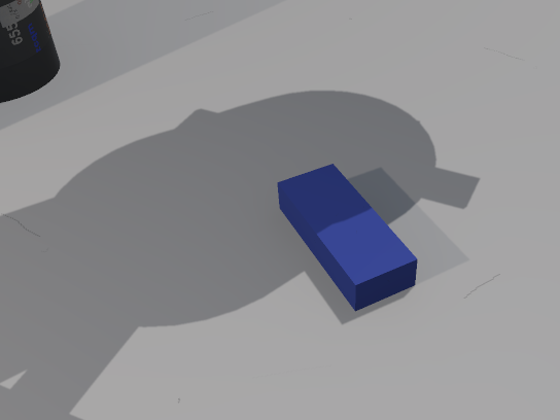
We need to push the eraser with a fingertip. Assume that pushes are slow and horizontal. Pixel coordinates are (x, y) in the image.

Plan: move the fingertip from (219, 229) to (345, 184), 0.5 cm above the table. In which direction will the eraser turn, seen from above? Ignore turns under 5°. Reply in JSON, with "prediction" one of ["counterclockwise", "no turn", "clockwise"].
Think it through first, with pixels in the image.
In the image, it goes mostly right.
The center of mass is at (343, 231).
The push's line passes above the center of mass.
Pushing right, above the center of mass, turns it clockwise.
Answer: {"prediction": "clockwise"}
